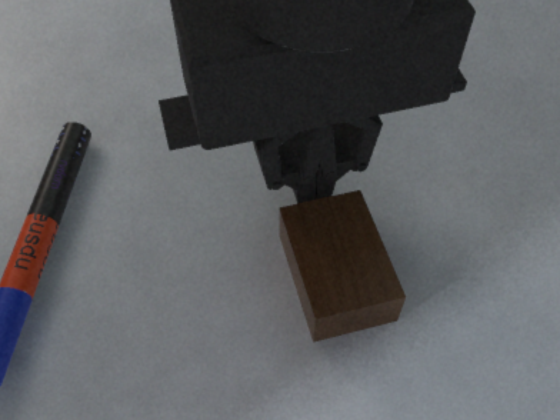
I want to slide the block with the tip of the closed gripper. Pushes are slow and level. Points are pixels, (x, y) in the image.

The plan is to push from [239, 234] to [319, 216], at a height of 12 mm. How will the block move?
It slides, and turns clockwise by about 45° (seen from above).
